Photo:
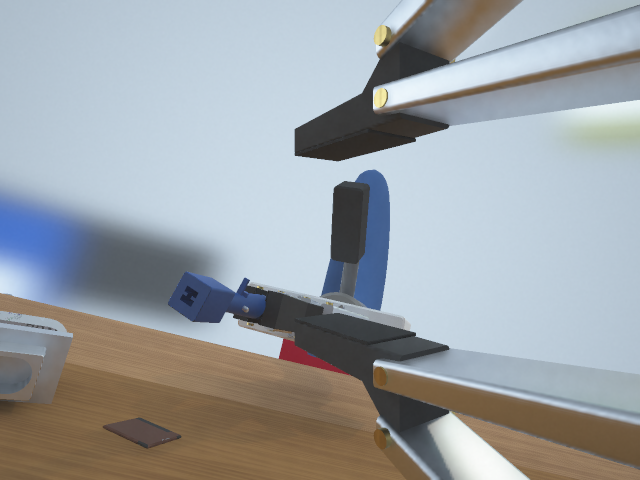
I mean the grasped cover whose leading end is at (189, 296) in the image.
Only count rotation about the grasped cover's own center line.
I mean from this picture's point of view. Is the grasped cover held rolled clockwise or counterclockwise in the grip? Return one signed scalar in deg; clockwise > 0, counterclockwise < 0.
16

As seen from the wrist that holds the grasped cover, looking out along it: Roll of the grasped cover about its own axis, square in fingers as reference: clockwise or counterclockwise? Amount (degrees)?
counterclockwise, 16°

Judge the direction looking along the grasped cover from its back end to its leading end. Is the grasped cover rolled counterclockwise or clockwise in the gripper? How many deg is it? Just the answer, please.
counterclockwise, 16°

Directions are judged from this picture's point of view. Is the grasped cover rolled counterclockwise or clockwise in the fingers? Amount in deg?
clockwise, 16°
